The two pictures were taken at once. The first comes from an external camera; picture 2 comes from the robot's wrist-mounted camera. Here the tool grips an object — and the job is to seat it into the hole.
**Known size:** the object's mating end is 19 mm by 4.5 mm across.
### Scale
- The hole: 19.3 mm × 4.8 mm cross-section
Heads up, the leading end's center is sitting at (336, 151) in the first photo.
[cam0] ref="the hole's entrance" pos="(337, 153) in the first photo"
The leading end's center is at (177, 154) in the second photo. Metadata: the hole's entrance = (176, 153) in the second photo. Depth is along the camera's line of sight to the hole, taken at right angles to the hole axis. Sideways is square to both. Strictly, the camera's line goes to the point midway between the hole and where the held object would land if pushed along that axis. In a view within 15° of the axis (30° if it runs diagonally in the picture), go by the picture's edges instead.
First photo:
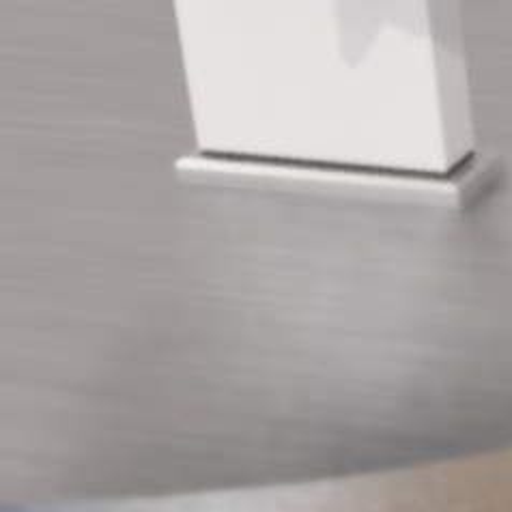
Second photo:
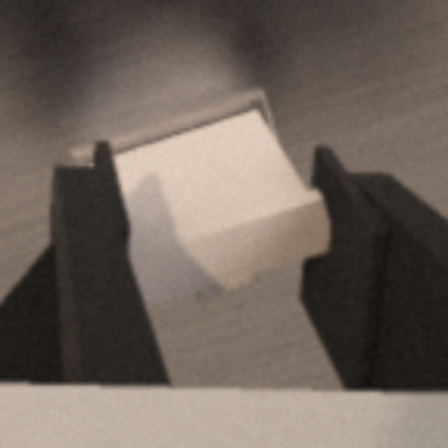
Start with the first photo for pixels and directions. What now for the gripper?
It's lined up and straight, so slide it straight in.

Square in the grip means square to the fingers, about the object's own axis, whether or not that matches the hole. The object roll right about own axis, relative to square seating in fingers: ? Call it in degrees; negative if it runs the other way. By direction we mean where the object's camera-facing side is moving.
+20.7
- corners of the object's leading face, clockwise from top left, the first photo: (200, 151), (231, 128), (474, 151), (446, 175)
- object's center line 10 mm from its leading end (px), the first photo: (316, 9)
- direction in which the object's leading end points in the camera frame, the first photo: [0.05, 0.83, 0.55]
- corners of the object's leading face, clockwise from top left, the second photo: (87, 162), (255, 108), (267, 145), (100, 199)
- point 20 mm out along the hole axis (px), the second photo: (212, 244)
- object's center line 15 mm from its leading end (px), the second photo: (202, 219)
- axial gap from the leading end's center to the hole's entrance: 0.2 mm
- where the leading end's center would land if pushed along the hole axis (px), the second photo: (176, 153)
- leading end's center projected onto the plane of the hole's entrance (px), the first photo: (336, 153)
